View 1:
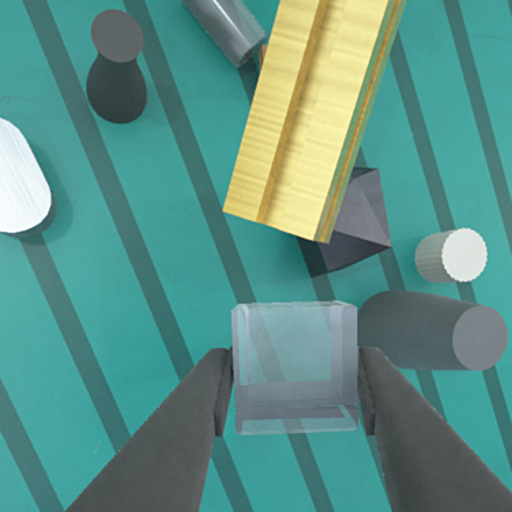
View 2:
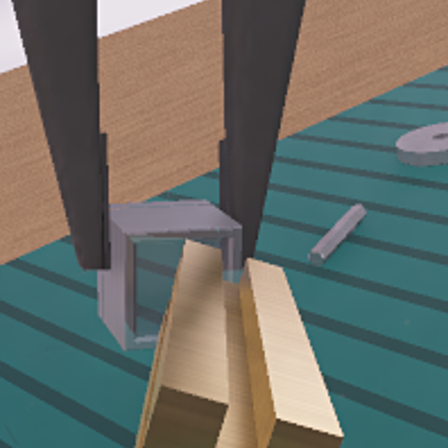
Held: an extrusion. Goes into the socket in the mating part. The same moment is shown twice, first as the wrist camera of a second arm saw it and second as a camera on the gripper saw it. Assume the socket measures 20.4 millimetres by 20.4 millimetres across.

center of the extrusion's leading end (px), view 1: (279, 228)
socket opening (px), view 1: (291, 304)
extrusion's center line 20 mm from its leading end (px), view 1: (306, 137)
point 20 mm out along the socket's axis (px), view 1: (288, 215)
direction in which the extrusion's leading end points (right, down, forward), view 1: [-0.30, 0.93, 0.22]
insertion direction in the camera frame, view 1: [0.03, 0.99, 0.13]
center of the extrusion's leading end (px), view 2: (219, 301)
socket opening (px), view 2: (183, 289)
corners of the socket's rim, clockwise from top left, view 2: (137, 245), (230, 240), (226, 331), (137, 338)
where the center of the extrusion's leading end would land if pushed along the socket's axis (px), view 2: (194, 277)
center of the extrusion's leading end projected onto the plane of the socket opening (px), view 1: (281, 305)
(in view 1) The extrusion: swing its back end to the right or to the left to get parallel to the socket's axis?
left
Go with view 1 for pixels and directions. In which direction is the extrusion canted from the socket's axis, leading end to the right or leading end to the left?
left
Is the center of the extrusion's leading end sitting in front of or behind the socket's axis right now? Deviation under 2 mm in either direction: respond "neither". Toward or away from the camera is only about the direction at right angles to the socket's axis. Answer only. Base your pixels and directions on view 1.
in front
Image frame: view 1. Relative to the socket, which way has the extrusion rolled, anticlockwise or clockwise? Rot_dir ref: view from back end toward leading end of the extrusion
clockwise
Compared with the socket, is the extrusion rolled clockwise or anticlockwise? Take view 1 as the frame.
clockwise
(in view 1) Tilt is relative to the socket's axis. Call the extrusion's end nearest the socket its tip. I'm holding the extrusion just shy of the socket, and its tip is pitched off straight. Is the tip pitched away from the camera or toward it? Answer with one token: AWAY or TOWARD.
AWAY
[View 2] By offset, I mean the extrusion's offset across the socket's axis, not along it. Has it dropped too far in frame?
No
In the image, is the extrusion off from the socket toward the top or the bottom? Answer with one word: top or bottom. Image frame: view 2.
top
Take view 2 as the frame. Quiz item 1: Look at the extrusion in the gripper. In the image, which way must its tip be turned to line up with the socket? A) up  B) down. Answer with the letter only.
A
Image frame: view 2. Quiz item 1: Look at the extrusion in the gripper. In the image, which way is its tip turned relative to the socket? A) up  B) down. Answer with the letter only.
B
